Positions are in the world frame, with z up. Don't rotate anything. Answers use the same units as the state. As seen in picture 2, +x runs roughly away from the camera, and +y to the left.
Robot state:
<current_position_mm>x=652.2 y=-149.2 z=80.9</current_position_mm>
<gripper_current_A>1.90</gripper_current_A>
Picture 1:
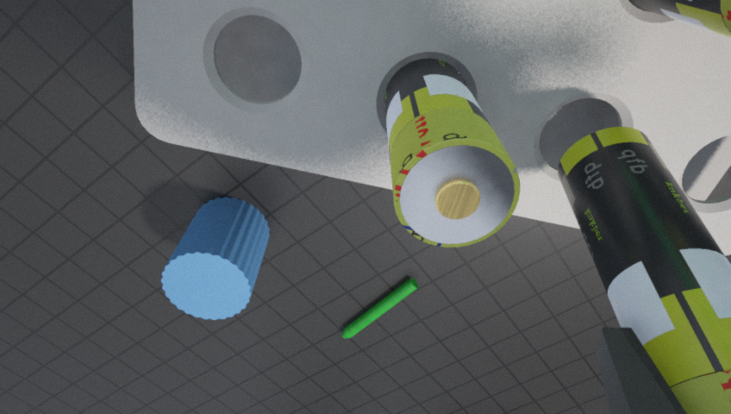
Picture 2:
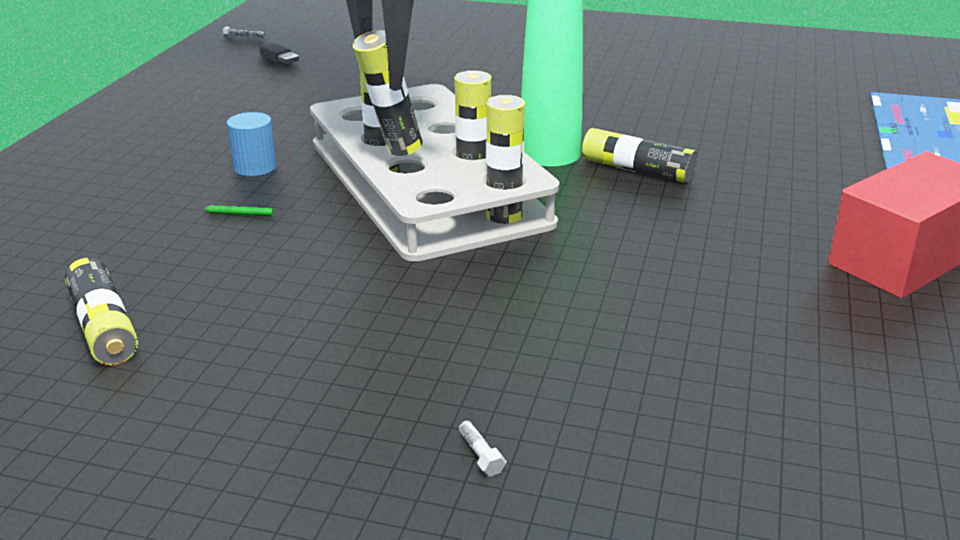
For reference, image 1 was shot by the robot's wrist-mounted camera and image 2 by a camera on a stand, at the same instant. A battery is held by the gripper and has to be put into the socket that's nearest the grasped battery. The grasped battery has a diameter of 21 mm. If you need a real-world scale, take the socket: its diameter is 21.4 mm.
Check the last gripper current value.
1.90 A
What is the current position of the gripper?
x=652.2 y=-149.2 z=80.9
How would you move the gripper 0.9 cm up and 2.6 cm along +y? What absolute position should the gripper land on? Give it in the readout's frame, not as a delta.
x=652.2 y=-123.2 z=89.9
